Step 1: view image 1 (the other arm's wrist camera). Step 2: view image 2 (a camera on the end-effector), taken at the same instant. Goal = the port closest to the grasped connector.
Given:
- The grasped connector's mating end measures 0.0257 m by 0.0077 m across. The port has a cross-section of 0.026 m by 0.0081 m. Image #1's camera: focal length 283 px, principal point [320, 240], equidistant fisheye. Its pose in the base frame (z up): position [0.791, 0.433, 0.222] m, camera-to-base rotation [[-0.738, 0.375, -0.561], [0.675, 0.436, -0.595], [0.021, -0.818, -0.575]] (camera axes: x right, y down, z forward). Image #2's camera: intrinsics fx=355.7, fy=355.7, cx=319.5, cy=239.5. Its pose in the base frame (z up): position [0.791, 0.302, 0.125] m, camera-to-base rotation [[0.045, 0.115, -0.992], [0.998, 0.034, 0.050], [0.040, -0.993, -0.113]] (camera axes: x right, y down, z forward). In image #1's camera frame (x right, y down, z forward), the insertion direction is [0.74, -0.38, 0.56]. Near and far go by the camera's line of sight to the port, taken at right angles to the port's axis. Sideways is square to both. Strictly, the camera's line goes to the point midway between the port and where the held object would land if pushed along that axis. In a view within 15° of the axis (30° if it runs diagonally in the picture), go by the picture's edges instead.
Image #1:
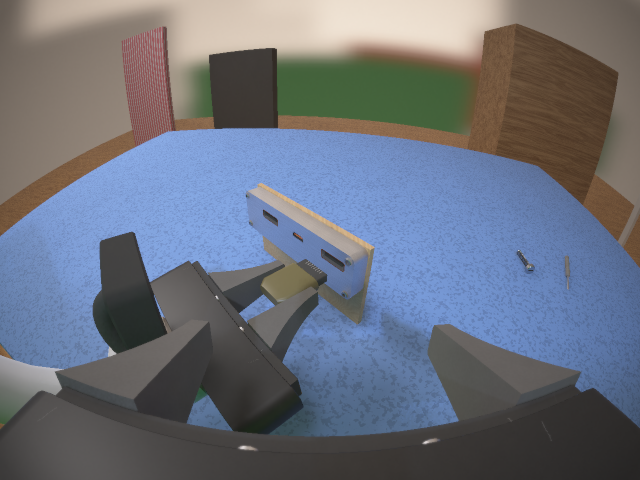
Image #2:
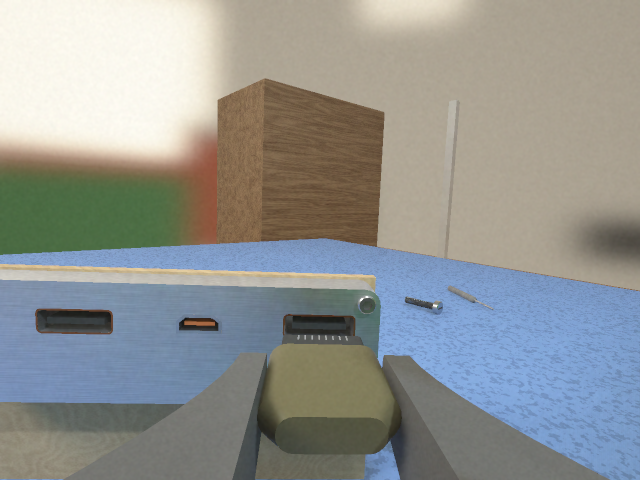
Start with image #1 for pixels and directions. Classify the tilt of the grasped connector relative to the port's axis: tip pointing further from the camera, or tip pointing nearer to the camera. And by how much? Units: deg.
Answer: 0°
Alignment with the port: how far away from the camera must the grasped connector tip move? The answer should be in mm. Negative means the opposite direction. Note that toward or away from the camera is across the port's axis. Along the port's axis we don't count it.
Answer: 0
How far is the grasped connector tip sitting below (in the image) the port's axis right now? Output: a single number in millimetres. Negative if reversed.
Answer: 0
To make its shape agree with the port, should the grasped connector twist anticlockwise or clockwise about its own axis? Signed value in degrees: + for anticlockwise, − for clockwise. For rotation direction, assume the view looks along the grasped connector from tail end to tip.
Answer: 0
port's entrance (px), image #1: [332, 260]
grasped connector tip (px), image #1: [316, 269]
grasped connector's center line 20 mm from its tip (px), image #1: [295, 281]
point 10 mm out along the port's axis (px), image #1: [323, 265]
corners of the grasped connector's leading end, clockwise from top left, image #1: [305, 258], [327, 274], [327, 281], [305, 265]
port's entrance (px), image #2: [319, 326]
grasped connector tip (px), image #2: [321, 346]
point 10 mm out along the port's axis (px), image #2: [320, 337]
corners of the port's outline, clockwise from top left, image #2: [285, 315], [354, 317], [353, 337], [284, 336]
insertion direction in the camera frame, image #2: [-0.05, -0.11, 0.99]
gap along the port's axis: 18 mm
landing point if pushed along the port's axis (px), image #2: [319, 326]
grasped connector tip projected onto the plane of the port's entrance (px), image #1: [332, 260]
